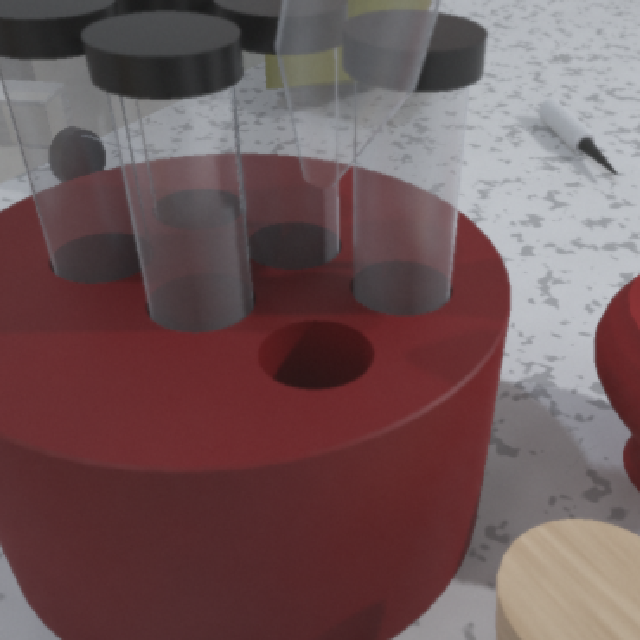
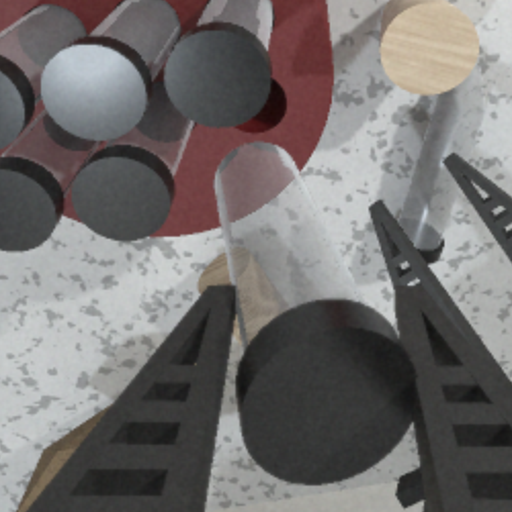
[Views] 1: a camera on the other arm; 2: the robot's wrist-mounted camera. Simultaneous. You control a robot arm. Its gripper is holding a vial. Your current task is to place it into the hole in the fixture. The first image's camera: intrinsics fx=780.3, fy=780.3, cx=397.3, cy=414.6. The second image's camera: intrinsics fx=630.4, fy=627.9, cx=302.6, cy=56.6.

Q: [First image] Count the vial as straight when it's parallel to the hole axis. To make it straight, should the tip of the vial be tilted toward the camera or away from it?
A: The tip should be tilted 4° toward the camera.
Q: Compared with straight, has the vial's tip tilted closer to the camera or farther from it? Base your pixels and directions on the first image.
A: Farther from the camera.
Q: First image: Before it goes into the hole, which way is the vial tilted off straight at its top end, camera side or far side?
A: Camera side
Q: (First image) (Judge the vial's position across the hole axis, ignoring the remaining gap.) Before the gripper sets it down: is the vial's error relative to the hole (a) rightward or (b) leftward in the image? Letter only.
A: a
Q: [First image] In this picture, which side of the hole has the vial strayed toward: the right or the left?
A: It has strayed toward the right.
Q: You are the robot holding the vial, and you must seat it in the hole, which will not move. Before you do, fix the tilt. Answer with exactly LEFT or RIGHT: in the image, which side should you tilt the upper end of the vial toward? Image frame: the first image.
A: LEFT
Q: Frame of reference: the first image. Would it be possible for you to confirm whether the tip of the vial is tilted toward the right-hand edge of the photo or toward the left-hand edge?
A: It is tilted toward the left-hand edge.
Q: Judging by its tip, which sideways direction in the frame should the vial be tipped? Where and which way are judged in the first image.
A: Right
